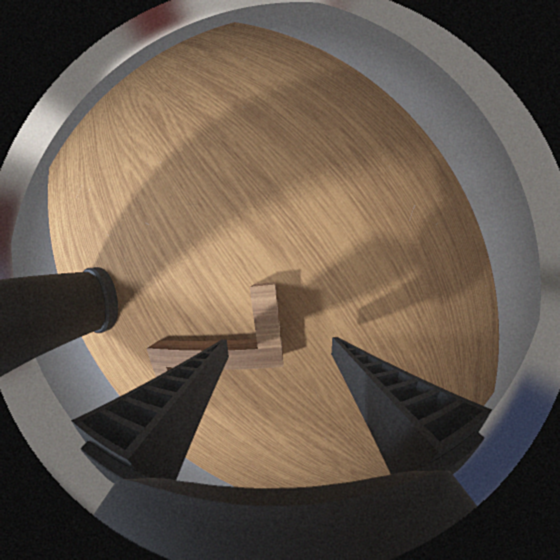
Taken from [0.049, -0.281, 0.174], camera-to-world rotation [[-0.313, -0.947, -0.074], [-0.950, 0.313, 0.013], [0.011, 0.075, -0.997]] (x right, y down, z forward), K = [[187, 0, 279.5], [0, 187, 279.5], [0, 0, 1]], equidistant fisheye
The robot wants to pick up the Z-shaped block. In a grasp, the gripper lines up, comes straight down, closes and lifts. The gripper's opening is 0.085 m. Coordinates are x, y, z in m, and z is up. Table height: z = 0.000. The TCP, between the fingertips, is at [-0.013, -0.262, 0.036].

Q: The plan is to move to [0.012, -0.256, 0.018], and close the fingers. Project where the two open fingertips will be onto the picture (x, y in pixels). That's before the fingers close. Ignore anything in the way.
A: [216, 316] and [312, 315]

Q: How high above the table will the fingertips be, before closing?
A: 0.018 m

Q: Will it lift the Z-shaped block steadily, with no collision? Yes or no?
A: Yes
